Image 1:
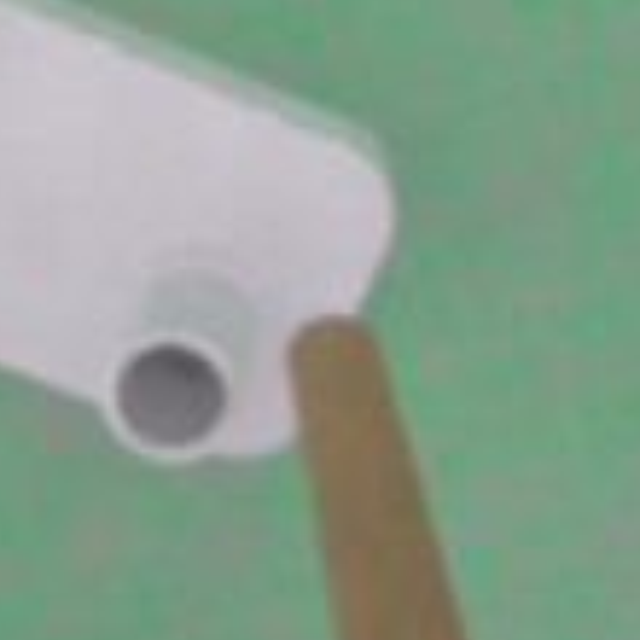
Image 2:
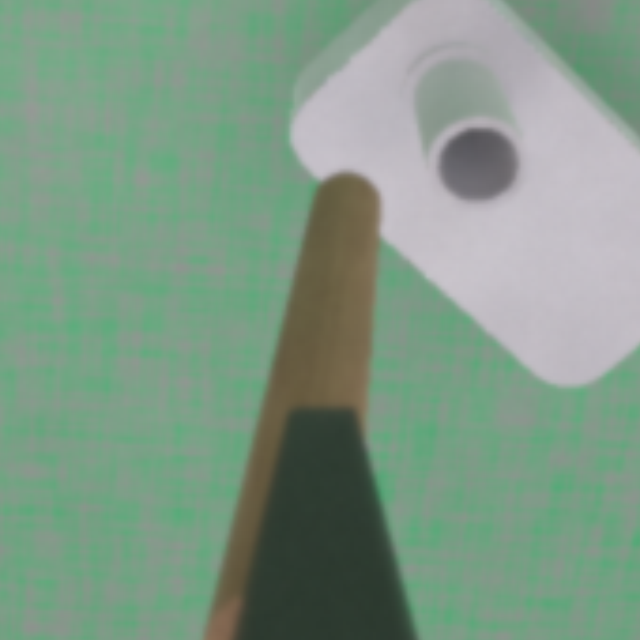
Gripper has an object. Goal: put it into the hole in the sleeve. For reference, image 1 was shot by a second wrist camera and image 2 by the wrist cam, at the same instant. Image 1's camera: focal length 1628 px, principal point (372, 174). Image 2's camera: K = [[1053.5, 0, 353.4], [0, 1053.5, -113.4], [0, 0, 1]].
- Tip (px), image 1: (333, 357)
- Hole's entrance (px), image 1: (171, 397)
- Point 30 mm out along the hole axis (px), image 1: (129, 513)
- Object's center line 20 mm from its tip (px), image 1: (355, 452)
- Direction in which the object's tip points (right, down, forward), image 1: [-0.13, -0.34, 0.93]
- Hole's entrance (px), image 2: (478, 164)
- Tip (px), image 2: (347, 205)
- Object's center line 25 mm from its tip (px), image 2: (334, 283)
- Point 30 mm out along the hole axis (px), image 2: (514, 280)
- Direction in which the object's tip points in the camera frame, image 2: [0.05, -0.08, 1.00]
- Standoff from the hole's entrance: 10 mm
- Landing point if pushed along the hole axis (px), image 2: (345, 172)
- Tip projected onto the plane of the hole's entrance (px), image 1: (336, 326)
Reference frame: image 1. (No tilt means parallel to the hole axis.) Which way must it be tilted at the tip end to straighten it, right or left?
right
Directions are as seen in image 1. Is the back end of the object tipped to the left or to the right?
right
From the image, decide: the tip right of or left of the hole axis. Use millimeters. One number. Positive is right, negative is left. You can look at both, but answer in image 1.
+16
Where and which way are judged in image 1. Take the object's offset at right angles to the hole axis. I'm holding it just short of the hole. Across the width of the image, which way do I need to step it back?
To the left.
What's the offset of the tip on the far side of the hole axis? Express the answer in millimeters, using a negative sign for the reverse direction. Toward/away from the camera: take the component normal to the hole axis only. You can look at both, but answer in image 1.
-13
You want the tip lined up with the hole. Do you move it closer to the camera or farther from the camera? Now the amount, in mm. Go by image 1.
13 mm farther
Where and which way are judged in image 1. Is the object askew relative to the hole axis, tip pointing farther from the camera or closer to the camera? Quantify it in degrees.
4° closer
